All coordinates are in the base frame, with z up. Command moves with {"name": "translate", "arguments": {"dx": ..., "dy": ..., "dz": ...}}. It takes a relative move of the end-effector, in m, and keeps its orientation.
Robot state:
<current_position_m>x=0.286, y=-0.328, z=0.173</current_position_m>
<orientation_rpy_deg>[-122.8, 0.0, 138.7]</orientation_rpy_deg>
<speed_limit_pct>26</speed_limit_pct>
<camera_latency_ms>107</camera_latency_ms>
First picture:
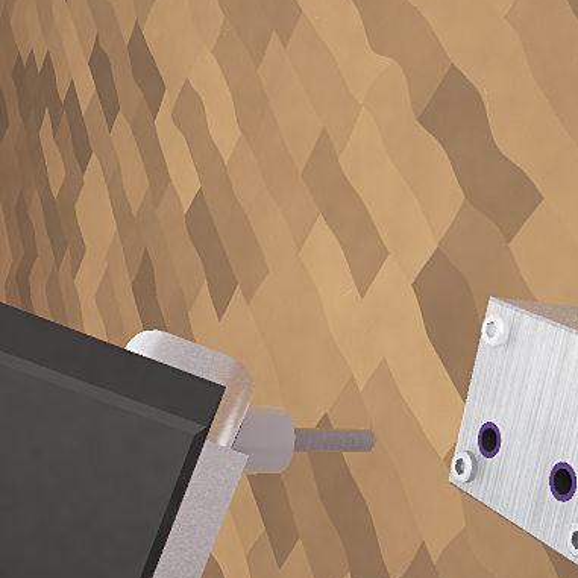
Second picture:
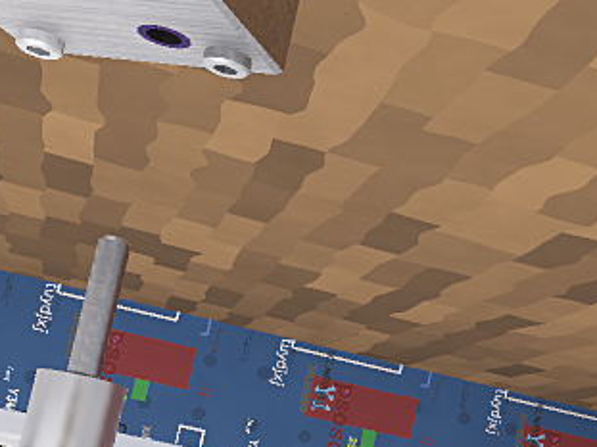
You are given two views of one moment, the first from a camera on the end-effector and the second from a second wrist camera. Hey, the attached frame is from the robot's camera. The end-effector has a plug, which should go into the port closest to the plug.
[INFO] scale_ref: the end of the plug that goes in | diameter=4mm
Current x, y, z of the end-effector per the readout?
x=0.286, y=-0.328, z=0.173

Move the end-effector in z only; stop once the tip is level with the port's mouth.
{"name": "translate", "arguments": {"dx": 0.000, "dy": 0.000, "dz": -0.027}}

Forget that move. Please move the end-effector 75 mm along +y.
{"name": "translate", "arguments": {"dx": 0.000, "dy": 0.075, "dz": 0.000}}
